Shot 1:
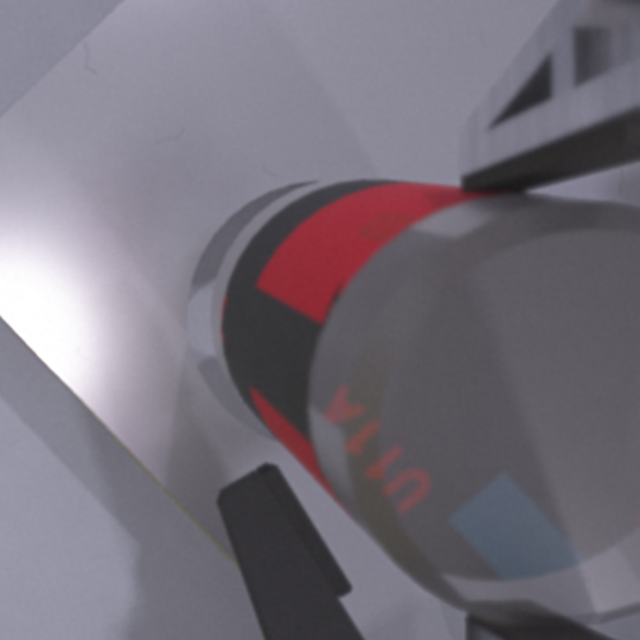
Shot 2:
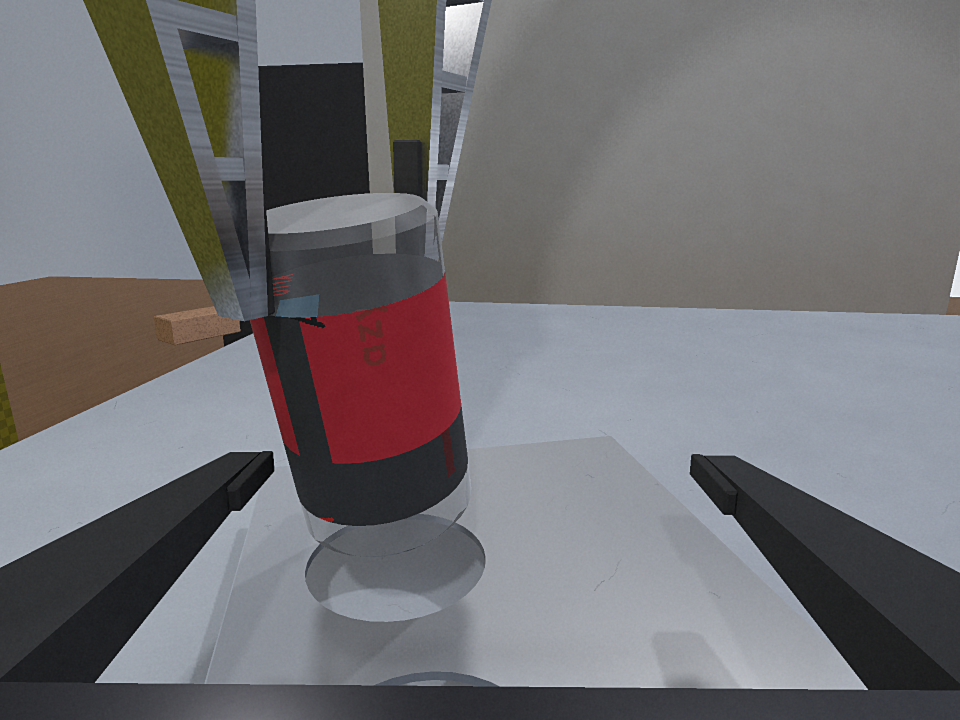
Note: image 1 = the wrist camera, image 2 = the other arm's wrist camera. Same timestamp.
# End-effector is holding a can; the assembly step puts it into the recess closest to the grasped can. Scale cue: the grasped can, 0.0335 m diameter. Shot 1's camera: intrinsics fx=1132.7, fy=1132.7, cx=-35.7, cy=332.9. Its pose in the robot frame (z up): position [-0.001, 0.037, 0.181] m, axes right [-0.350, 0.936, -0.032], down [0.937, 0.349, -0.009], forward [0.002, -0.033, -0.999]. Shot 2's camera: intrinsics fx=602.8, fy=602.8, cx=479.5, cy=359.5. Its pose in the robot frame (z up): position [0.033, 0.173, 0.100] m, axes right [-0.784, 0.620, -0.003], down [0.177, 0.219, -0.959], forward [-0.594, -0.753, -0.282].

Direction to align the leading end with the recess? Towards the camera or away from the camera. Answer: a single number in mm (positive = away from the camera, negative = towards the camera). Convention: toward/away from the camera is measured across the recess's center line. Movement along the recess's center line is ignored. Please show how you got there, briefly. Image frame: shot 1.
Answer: Shot 1: leading end at [341, 310], recess at [322, 315]
Shot 2: leading end at [390, 504], recess at [396, 559]
Let g be the gap along the axis, d the offset away from shot 1's camera, and s the offset downward in shot 1
s ≈ -0.4 mm
In shot 1 it looks 2.2 mm out along the axis: 0.27 g + 0.96 d = 2.2
In shot 2 it looks 10.8 mm out along the axis: 0.83 g - 0.32 d - 0.46 s = 10.8
Solving: g = 12.3 mm, d = -1.2 mm
Answer: 1.2
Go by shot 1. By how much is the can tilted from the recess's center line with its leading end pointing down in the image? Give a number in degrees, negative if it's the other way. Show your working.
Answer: Leading end at [341, 310]
50 mm back along its center line: [520, 399]
If it were straight, that would be at [524, 292]
The difference has a component of 106.1 px down in the image
At about 12.16 px/mm, that's 106.1 / 12.16 = 8.7 mm
Its tail end leans asin(8.7 / 50) = 10° that way, so its leading end points up in the image
Answer: -10
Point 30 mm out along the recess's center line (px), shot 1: [399, 308]
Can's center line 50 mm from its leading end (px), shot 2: [344, 267]
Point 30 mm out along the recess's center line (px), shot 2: [390, 426]
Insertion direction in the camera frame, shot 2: [0.00, 0.96, 0.28]
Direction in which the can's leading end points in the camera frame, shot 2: [0.09, 0.90, 0.42]
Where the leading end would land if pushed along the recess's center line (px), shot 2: [393, 557]
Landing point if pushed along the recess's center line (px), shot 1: [313, 313]
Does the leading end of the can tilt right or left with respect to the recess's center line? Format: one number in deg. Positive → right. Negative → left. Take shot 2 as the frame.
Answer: 6
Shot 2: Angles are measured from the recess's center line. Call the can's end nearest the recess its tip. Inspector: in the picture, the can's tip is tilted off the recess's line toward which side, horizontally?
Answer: Right
